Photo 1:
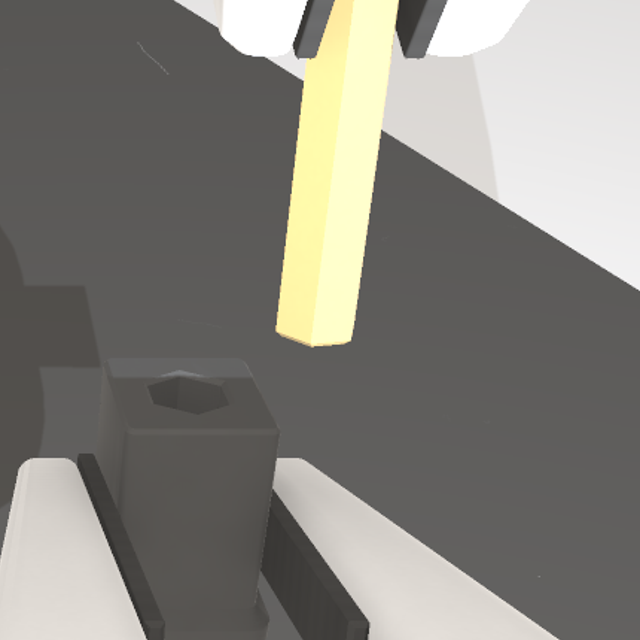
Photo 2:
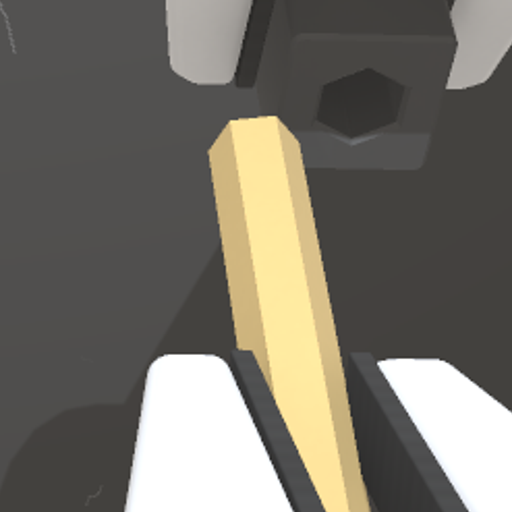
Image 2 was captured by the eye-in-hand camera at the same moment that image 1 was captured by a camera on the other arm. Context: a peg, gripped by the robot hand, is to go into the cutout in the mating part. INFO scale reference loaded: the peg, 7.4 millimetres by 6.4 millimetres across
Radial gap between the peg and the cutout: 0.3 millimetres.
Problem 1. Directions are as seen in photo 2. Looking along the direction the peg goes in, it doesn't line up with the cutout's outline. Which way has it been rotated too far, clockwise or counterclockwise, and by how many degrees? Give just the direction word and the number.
clockwise 20.8
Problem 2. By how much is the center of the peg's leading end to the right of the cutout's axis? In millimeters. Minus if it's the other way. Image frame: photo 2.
-9.3
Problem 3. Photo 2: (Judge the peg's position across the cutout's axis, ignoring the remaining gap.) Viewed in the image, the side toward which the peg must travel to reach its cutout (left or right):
Right
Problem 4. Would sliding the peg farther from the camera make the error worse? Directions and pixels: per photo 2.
No
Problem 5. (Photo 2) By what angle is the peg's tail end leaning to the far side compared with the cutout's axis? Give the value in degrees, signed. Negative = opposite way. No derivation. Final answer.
1.4
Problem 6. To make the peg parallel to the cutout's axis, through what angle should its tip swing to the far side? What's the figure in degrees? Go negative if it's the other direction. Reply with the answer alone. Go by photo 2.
1.4
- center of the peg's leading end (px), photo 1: (314, 333)
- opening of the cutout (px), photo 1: (188, 391)
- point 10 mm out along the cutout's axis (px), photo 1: (199, 292)
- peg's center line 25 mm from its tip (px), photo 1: (349, 54)
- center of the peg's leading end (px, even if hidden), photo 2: (252, 142)
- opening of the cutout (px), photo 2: (360, 106)
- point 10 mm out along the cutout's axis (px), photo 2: (377, 187)
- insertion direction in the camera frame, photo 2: [0.00, -0.74, 0.68]
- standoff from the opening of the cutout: 6.8 mm
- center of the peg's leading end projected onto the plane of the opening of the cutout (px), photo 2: (244, 87)
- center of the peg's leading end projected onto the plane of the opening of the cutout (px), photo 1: (303, 400)
